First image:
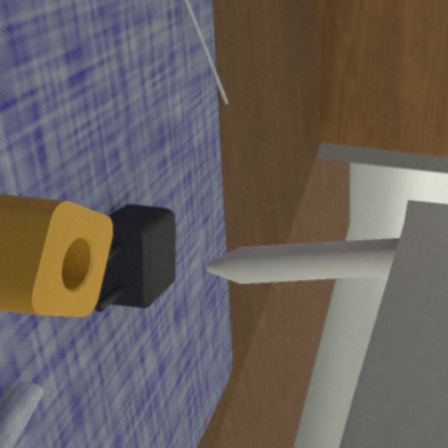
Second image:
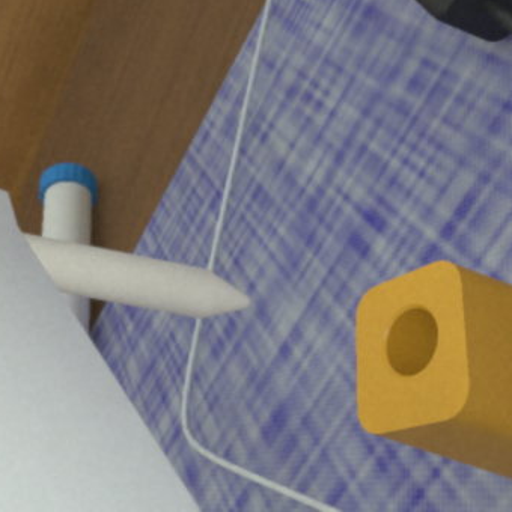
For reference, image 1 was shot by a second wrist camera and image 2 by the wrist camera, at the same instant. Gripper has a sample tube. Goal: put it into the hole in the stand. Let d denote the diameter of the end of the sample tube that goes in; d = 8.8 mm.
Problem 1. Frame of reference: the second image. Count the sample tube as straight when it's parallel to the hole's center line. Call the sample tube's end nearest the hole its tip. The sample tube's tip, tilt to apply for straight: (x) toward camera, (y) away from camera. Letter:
y
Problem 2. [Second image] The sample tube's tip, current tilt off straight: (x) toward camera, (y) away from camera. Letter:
x
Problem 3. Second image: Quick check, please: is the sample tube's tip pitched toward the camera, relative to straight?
Yes
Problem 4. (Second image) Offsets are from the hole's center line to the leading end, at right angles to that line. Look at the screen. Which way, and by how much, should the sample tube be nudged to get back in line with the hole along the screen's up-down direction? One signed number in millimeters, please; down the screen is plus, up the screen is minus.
-3.0 mm
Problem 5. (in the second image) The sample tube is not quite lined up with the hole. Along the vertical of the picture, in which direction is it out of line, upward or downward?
Downward
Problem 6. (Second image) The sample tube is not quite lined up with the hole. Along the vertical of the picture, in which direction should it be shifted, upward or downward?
Upward
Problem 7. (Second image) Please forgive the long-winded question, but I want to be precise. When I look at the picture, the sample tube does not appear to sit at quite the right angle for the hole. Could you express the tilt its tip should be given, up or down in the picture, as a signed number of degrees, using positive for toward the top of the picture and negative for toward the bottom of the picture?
-7.8°
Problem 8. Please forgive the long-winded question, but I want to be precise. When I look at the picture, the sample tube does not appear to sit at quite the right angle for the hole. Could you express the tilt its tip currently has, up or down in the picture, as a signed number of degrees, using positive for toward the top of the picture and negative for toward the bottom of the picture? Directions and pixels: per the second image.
+7.8°
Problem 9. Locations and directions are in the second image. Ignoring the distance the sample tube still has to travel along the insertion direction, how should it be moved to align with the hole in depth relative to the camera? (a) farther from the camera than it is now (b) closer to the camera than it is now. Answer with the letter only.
b
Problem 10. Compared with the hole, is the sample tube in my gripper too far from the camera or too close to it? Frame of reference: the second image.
It's too far from the camera.
